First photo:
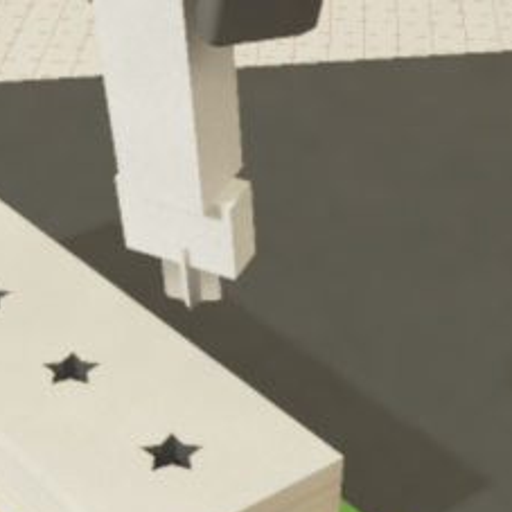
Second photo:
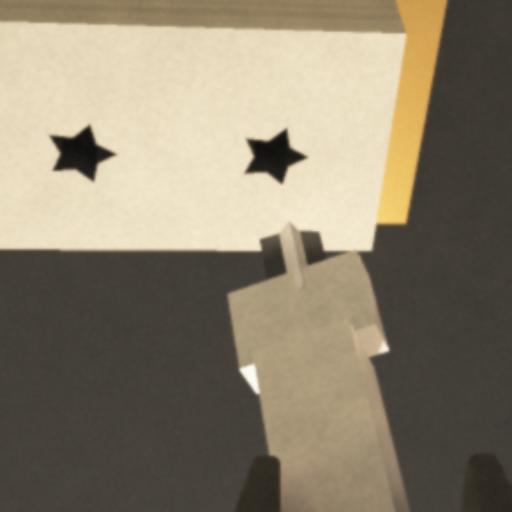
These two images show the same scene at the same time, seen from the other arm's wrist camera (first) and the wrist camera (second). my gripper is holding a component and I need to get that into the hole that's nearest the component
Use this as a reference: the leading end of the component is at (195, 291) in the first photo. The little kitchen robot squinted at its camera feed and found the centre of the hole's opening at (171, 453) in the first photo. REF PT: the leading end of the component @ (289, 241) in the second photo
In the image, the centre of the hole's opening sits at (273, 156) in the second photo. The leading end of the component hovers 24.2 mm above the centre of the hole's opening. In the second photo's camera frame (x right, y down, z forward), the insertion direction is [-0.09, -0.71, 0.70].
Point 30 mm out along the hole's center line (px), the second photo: (292, 305)
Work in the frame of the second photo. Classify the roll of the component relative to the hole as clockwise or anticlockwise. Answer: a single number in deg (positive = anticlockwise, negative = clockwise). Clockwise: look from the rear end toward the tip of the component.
24
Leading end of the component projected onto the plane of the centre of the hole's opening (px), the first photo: (198, 439)
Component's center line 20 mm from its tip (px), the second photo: (319, 380)
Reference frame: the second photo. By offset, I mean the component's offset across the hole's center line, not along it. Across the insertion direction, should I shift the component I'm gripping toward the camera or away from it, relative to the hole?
I should shift it away from the camera.
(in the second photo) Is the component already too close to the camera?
Yes
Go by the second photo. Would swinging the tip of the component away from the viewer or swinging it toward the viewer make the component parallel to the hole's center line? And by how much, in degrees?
9° away
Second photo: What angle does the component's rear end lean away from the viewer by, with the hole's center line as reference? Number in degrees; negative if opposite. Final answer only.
9
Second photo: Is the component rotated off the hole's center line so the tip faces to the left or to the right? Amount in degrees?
3° left
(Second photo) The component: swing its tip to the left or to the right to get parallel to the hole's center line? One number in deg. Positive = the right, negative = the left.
3
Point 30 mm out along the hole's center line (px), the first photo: (164, 264)
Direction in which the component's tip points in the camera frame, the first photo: [0.03, 0.60, 0.80]
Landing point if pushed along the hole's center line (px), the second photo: (274, 125)
